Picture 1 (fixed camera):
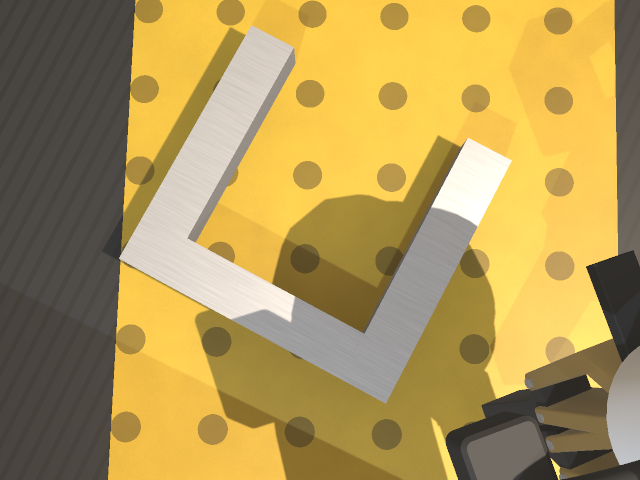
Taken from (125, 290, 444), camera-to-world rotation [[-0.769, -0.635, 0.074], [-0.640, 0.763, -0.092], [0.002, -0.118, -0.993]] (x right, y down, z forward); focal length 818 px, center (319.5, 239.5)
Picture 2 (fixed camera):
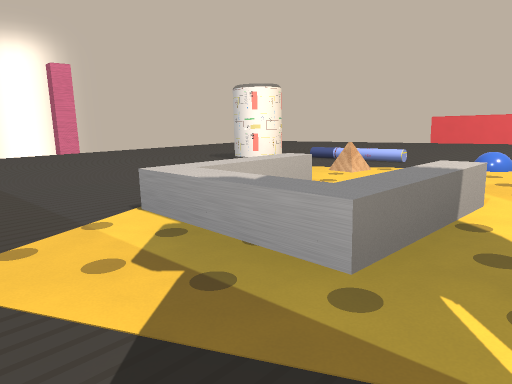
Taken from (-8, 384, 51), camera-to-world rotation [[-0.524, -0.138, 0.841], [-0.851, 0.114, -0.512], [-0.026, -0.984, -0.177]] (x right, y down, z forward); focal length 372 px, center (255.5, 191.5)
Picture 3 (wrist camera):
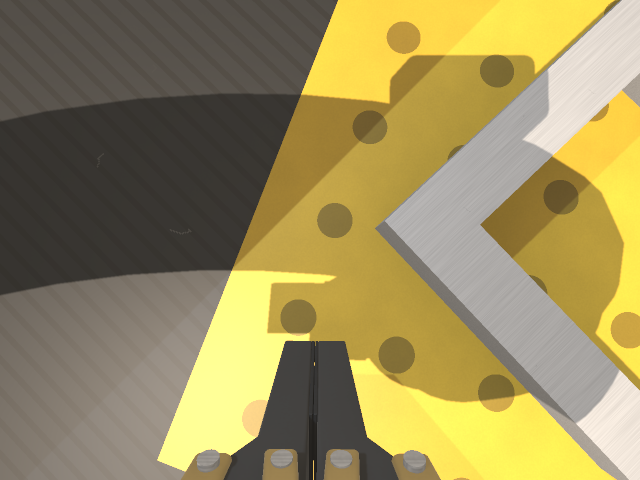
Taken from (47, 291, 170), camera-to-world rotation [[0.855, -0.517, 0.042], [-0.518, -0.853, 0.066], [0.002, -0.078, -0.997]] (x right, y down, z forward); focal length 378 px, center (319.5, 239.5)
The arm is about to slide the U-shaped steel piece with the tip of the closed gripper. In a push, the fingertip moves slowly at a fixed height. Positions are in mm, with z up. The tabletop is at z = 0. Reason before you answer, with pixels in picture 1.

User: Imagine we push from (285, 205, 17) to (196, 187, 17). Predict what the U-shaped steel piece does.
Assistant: Center of mass: (303, 238)
Path: (192, 26) to (341, 103)
Looking along the push, its line passes 73 mm left of the center of mass.
Pushing on the left turns it clockwise.
Answer: It slides, and turns clockwise by about 30° (seen from above).
